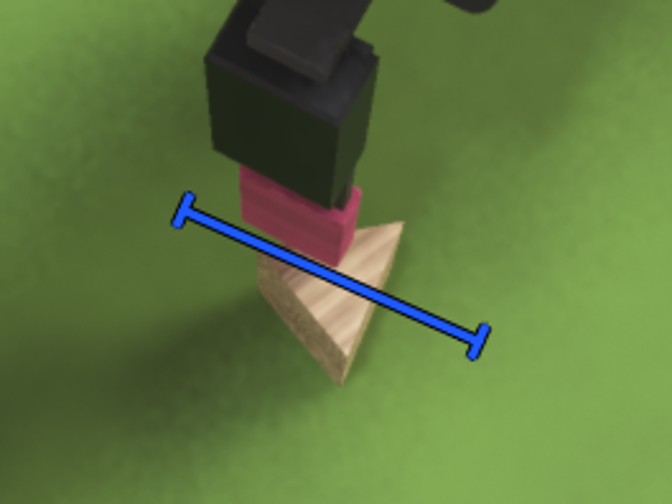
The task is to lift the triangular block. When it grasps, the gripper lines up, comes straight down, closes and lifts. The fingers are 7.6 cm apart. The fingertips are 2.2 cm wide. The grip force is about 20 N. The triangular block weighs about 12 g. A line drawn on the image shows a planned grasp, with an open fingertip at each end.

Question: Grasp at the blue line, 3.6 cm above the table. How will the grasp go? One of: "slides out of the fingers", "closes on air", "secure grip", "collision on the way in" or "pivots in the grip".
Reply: secure grip
